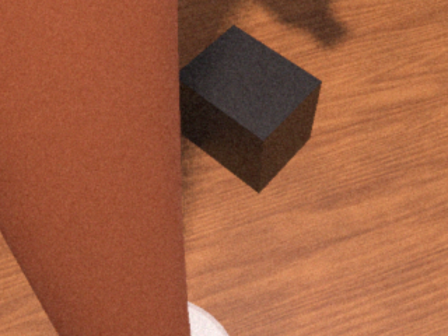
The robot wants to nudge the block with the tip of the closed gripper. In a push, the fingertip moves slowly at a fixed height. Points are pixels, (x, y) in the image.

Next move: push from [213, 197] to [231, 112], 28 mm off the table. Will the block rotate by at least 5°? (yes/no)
yes
